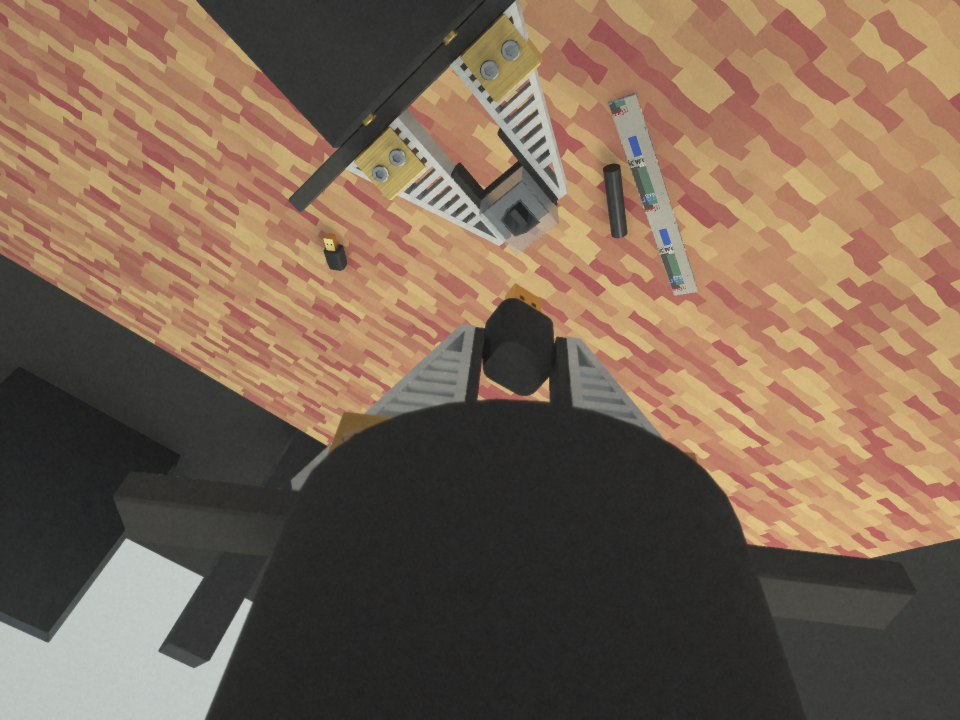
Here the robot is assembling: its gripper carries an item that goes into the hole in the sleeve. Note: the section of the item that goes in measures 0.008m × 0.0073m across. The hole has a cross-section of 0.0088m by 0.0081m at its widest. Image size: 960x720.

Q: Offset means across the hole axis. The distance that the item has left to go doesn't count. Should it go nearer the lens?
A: Yes
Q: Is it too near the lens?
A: No
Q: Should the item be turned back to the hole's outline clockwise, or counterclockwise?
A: clockwise
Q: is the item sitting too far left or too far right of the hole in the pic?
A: too far right
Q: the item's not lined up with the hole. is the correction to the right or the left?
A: to the left
